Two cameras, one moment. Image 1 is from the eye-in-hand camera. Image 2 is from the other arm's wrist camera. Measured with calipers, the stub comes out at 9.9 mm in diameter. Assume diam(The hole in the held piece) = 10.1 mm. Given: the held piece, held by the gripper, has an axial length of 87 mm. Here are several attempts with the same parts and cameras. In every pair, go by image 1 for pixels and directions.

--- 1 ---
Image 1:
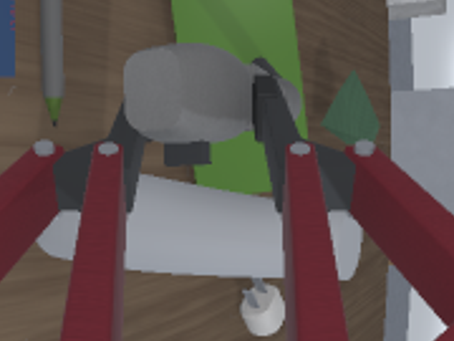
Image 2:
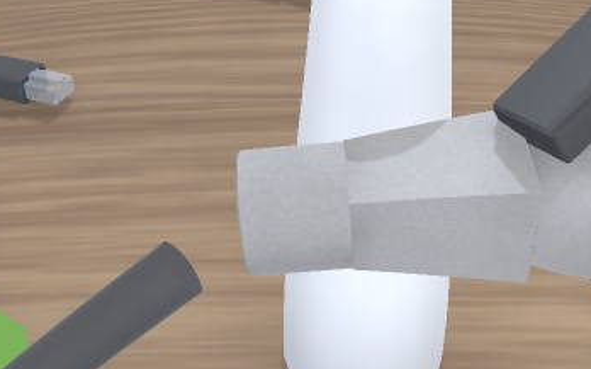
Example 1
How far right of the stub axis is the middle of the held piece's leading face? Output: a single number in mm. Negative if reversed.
-0.9

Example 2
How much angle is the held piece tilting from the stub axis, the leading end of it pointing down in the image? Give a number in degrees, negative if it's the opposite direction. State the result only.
12
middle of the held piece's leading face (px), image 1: (277, 103)
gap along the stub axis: 12.2 mm

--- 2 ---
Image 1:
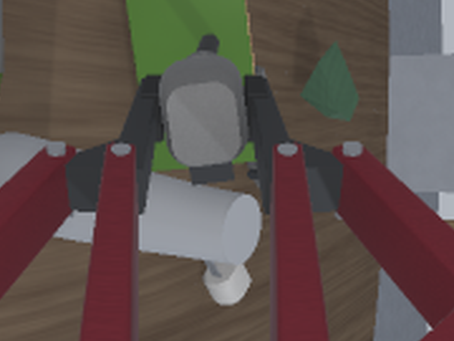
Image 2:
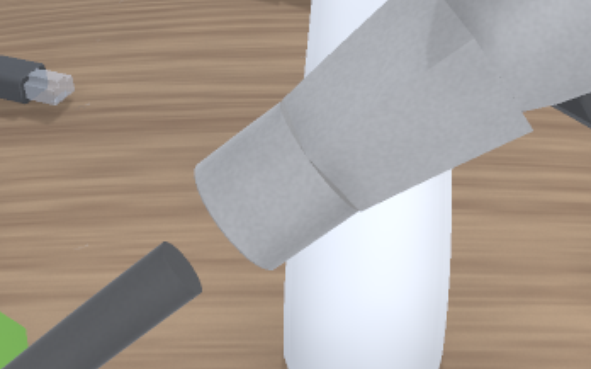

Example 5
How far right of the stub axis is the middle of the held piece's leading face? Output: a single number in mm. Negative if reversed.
1.7

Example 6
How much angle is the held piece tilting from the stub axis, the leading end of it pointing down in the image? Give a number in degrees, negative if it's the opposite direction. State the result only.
5
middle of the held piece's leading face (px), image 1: (203, 75)
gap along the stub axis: 11.8 mm

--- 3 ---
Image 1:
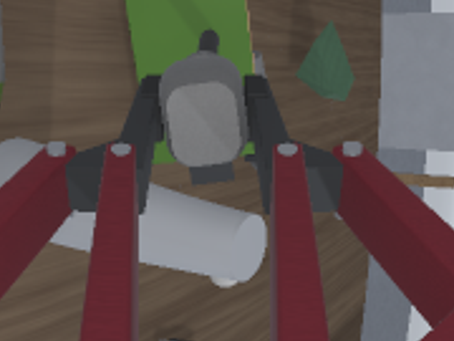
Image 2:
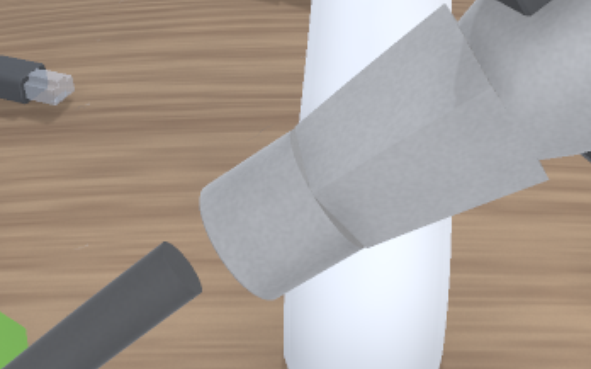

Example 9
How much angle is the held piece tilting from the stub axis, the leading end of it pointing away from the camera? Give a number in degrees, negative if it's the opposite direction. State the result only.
10
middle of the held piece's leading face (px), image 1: (203, 75)
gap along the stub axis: 10.6 mm
